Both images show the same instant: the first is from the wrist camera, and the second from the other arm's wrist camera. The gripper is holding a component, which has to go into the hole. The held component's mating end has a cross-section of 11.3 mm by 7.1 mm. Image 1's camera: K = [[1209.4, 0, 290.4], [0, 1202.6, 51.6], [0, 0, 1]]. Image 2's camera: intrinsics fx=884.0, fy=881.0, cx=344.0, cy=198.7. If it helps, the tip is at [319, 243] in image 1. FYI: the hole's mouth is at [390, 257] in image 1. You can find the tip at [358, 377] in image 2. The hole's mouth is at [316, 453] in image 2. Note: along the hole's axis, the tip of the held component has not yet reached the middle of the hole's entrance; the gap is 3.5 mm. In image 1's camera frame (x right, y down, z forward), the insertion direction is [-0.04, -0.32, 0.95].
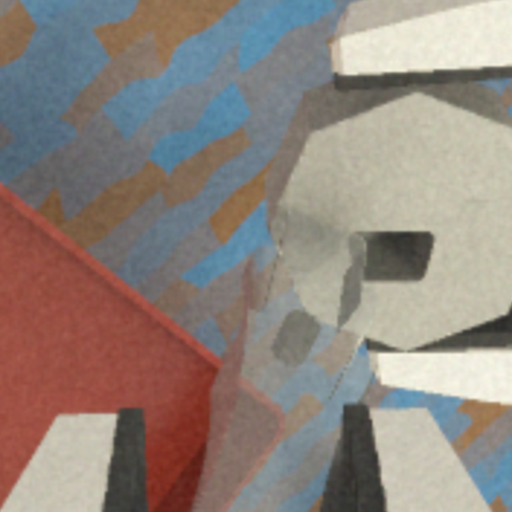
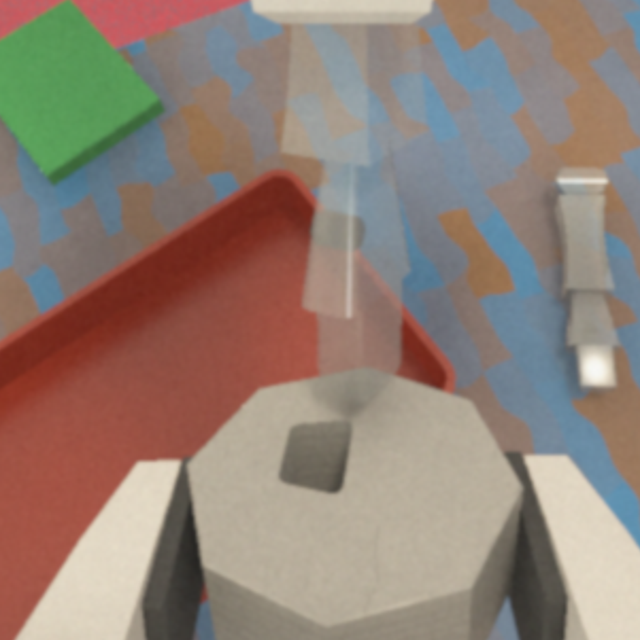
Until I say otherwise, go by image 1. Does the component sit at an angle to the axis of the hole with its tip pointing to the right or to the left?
right
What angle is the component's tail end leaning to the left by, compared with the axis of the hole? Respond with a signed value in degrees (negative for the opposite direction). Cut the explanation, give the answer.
8
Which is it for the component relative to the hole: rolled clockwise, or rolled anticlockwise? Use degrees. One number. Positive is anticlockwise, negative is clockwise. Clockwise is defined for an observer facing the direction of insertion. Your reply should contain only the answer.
-22
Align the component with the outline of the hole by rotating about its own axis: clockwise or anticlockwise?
anticlockwise
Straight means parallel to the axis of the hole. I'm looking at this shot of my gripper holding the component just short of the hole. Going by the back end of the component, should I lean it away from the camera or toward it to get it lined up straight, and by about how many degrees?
Away from the camera, 2°
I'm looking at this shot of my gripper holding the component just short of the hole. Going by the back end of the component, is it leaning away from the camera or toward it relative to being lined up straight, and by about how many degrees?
Toward the camera, 2°
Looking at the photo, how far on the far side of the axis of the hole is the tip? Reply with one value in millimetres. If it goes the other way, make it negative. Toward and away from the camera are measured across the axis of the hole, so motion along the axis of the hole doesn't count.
-5.9
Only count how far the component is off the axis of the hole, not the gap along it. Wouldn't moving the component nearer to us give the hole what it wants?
No
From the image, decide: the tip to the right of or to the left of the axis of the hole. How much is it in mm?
9.0 mm left
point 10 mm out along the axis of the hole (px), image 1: [399, 294]
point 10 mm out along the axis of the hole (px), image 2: [311, 389]
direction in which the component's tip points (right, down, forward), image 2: [0.01, 0.94, 0.34]
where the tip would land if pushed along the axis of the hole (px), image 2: [359, 399]
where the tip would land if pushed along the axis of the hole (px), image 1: [317, 231]
